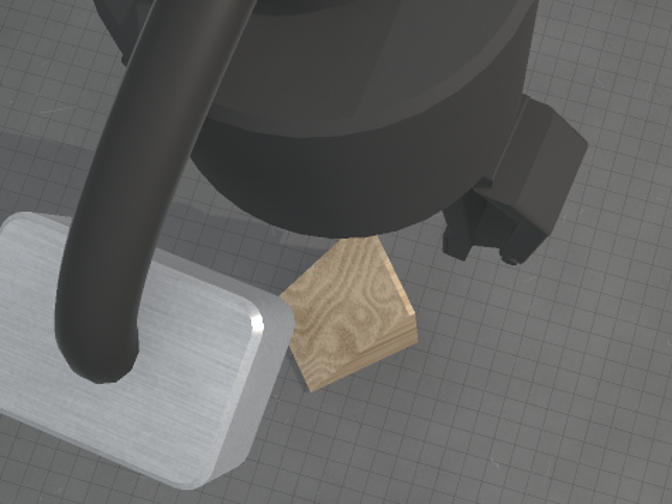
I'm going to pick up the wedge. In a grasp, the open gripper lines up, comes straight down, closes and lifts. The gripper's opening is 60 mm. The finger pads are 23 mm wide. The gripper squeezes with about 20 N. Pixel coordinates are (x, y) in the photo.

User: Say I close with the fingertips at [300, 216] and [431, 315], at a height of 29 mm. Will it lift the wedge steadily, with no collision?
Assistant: Yes
